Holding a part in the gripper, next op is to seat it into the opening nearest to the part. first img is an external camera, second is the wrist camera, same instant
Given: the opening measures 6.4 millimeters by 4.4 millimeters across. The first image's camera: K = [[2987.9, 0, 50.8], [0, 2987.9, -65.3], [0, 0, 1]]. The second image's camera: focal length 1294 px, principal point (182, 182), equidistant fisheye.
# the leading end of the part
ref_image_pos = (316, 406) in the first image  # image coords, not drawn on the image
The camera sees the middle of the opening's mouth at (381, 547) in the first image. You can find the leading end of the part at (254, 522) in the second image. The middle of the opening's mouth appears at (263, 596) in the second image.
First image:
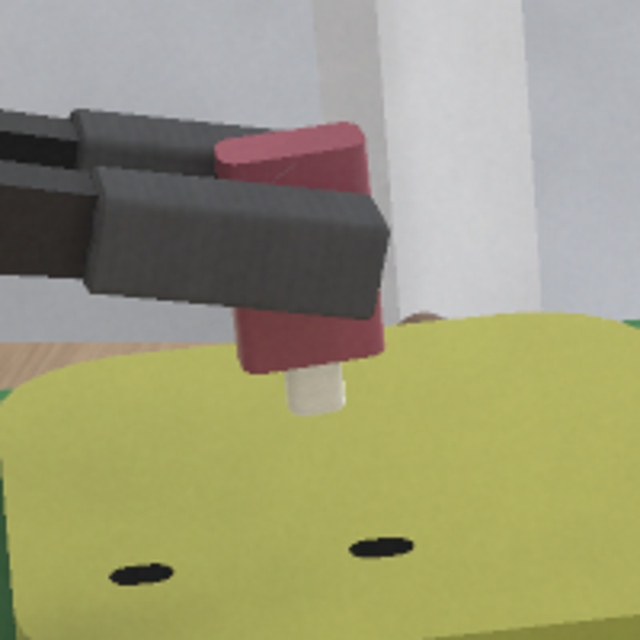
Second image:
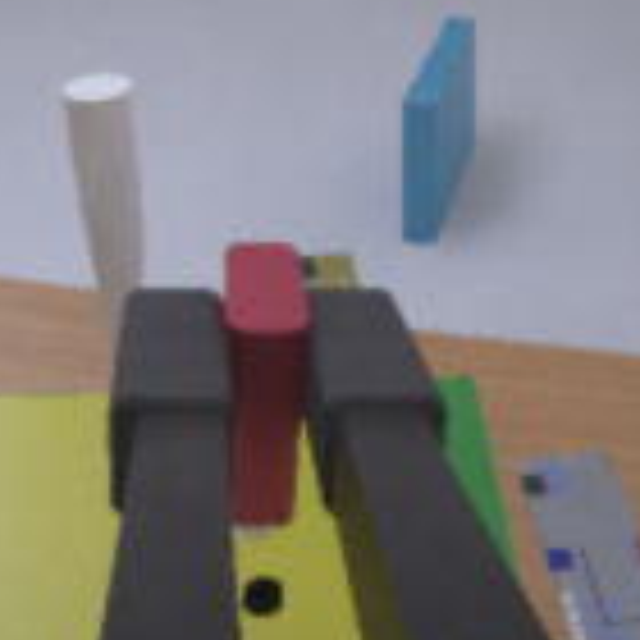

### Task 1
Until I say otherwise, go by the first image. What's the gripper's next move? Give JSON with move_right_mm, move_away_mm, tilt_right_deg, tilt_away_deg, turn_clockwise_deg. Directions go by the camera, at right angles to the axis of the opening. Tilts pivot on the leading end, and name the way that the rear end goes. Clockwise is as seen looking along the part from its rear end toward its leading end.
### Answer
{"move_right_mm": 5.1, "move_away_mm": 0.5, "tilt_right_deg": 1, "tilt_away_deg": 5, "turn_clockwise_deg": 3}

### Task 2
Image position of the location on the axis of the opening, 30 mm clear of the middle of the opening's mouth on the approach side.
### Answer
(358, 253)

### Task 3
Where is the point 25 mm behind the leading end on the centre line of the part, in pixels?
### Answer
(291, 164)

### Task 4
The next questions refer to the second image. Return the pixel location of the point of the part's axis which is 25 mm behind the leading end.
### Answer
(264, 305)

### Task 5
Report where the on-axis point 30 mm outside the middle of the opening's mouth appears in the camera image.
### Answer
(247, 365)

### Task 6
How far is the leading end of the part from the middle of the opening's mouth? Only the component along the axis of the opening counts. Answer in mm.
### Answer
15.2 mm

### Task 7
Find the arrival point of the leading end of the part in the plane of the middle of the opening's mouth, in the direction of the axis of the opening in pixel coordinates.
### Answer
(262, 631)

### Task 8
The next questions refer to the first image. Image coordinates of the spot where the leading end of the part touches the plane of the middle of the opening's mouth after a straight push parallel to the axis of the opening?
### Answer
(328, 553)
